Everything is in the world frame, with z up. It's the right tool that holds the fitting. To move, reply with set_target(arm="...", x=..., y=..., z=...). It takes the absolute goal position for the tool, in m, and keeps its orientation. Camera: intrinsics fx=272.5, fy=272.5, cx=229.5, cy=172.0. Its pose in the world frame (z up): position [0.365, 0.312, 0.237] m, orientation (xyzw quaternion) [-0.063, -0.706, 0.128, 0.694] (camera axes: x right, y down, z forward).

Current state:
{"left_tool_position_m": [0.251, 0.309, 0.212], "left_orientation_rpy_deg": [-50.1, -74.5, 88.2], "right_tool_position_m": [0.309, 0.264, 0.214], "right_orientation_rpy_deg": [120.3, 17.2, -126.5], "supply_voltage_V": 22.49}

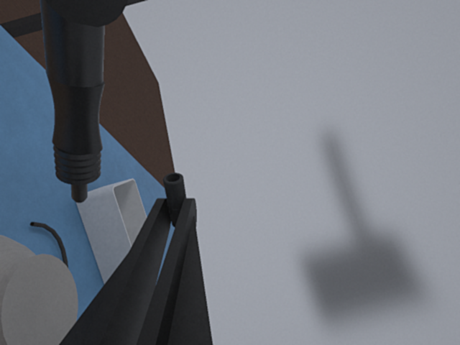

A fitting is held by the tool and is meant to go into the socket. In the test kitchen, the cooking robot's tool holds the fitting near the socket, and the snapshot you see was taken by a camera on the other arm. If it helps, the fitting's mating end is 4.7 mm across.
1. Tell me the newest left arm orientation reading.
[-50.1, -74.5, 88.2]
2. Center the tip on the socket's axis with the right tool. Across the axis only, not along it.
set_target(arm="right", x=0.297, y=0.261, z=0.243)
